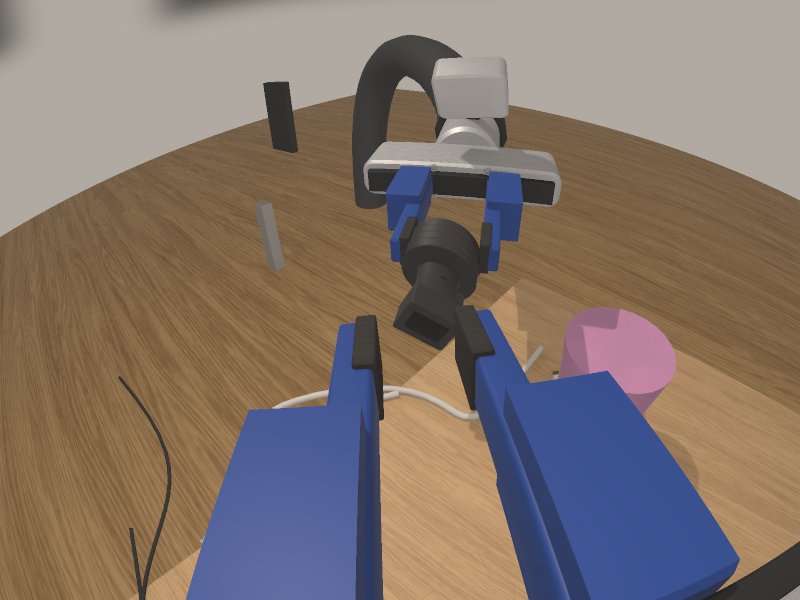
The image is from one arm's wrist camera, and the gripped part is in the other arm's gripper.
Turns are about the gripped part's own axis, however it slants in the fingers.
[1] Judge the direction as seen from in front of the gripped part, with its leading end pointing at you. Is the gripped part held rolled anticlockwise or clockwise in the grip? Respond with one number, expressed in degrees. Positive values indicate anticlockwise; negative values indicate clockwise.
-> -29
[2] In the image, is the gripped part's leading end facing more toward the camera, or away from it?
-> toward
